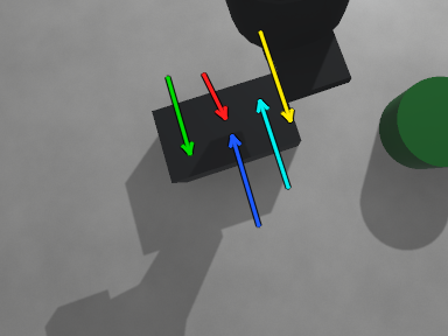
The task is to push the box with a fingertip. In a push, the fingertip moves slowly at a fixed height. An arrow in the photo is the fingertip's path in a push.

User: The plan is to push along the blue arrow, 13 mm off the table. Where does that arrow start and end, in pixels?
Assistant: From [258, 225] to [232, 136]

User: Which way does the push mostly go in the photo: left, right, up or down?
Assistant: up

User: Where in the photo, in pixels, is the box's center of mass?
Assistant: [229, 129]

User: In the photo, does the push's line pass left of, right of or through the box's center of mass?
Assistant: Through it

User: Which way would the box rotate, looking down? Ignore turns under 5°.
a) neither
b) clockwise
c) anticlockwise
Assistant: a
